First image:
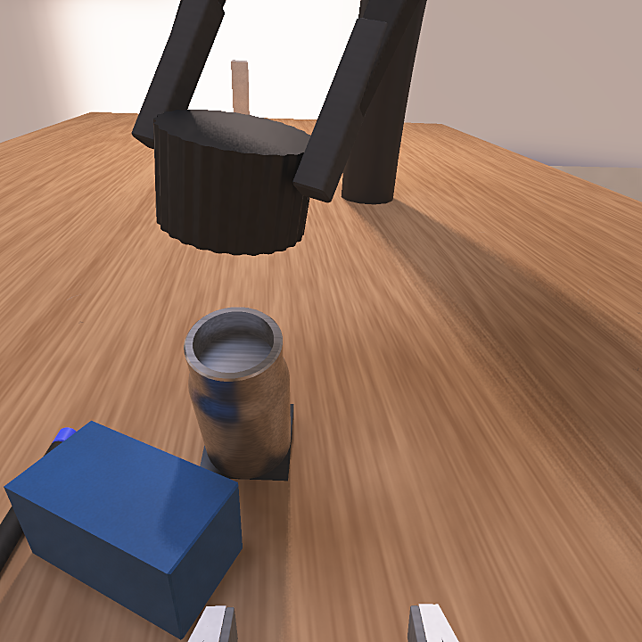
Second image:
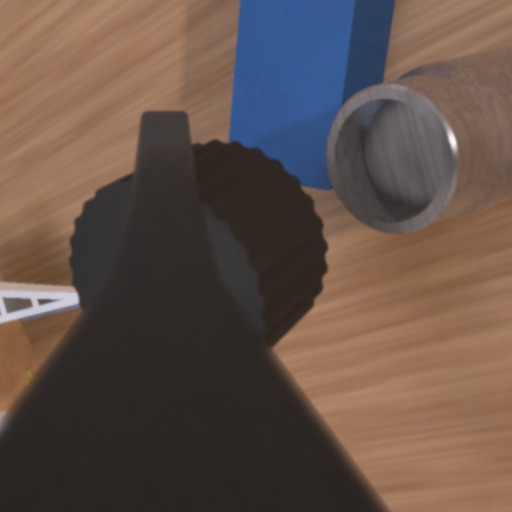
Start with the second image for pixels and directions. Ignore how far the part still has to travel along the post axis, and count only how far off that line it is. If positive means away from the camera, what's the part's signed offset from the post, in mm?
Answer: +1.5 mm
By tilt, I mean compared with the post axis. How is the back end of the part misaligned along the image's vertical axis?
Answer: Tilted down
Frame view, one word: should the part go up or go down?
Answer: up
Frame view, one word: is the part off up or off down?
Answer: down
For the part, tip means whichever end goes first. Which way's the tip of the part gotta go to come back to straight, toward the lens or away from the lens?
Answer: Toward
